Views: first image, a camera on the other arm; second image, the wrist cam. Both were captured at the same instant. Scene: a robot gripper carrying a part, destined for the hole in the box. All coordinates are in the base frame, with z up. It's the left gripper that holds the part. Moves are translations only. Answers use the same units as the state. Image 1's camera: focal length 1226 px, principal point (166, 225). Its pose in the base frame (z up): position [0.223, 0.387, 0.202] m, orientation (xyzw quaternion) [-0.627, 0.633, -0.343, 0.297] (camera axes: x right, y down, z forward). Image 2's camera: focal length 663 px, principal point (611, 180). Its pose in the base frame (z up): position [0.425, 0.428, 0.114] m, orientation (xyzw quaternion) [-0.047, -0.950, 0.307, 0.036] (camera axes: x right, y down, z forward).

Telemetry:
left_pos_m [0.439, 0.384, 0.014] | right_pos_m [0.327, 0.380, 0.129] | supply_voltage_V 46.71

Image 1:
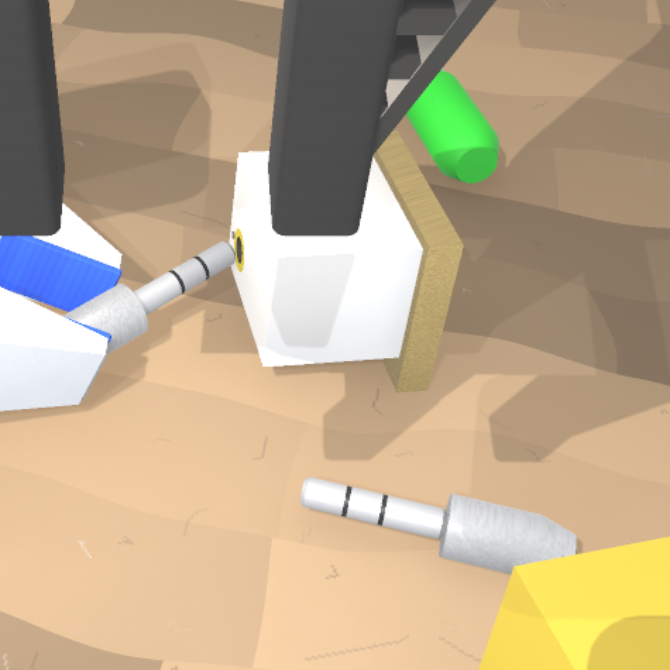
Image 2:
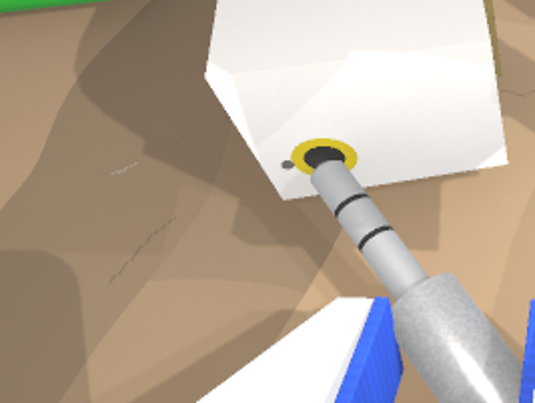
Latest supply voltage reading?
46.71 V
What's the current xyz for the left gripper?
[0.439, 0.384, 0.014]
